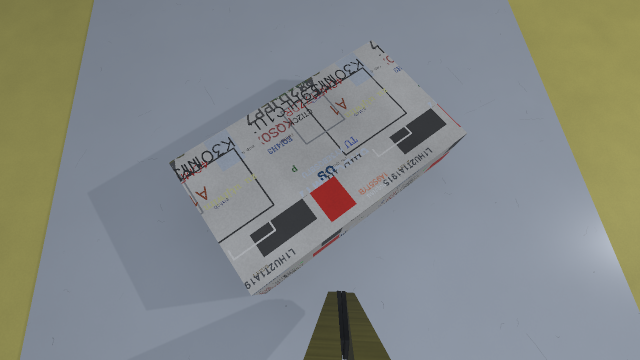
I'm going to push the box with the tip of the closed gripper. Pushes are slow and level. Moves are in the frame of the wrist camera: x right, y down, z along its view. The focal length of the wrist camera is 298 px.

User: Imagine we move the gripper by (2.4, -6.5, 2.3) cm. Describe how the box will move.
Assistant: It slides, and turns counterclockwise by about 20° (seen from above).
